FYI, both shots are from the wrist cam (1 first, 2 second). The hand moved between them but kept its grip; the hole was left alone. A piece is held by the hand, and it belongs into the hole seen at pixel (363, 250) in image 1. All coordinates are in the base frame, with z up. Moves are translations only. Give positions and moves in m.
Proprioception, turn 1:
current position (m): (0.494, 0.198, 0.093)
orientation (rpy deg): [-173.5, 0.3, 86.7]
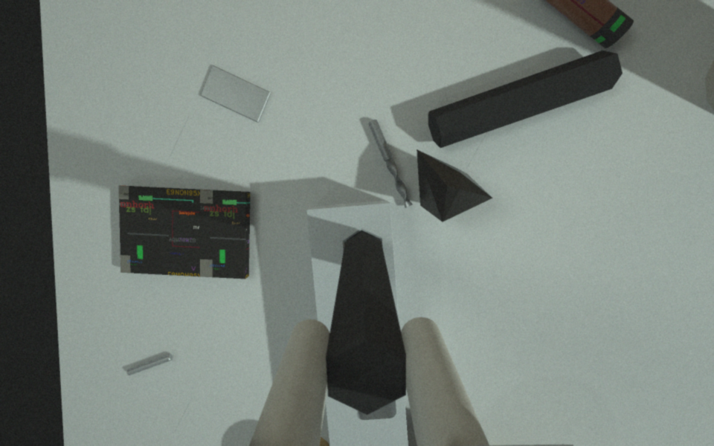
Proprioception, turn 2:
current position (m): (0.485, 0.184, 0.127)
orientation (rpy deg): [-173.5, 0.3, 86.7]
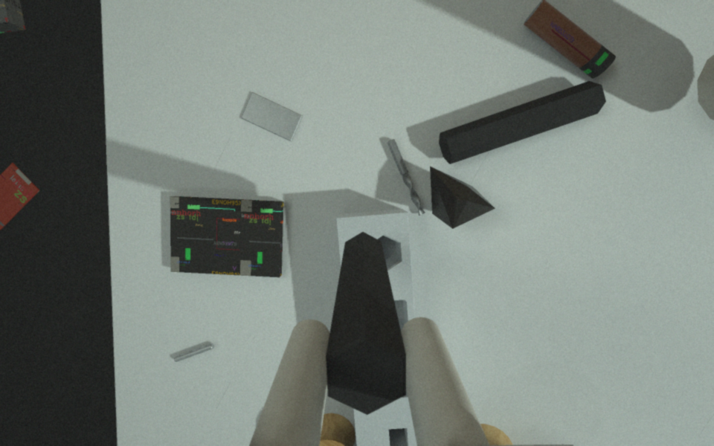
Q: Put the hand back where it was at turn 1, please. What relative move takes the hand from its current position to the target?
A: (0.009, 0.014, -0.034)

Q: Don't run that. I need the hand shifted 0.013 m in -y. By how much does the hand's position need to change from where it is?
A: (0.000, -0.013, 0.000)
